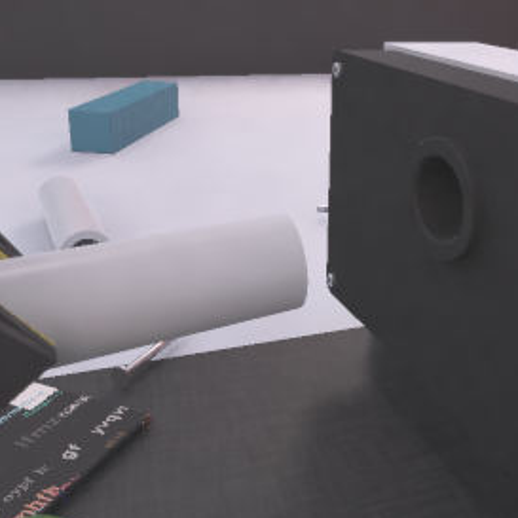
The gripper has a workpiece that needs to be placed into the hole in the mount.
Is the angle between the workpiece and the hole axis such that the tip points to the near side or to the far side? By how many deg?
1° to the near side

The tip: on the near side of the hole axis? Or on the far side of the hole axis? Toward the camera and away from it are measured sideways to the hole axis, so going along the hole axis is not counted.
Near side

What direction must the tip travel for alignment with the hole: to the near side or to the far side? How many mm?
3 mm to the far side
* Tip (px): (289, 260)
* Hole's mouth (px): (436, 200)
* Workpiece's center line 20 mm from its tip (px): (185, 281)
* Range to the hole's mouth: 15.7 cm
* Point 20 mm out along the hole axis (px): (359, 211)
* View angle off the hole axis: 58°
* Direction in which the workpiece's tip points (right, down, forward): [0.86, -0.14, 0.49]
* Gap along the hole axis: 38 mm
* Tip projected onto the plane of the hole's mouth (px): (449, 232)
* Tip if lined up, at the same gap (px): (278, 222)
